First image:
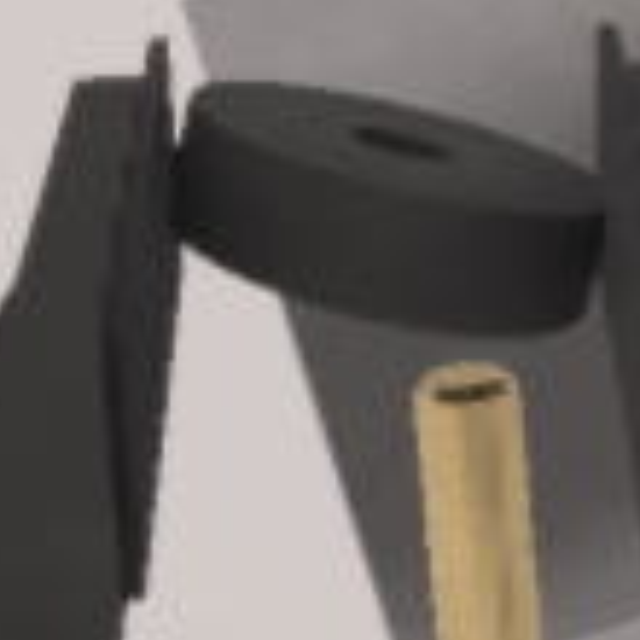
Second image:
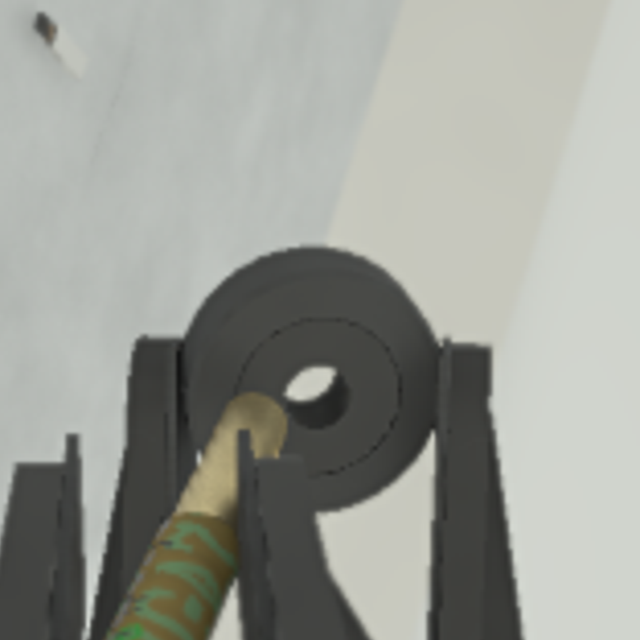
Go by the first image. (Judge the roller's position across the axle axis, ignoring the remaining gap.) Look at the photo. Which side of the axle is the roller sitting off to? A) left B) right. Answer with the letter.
A
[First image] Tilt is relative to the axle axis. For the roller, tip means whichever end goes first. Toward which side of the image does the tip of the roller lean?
Left
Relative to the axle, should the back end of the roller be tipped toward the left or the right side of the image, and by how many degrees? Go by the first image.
Toward the left side, 19 degrees
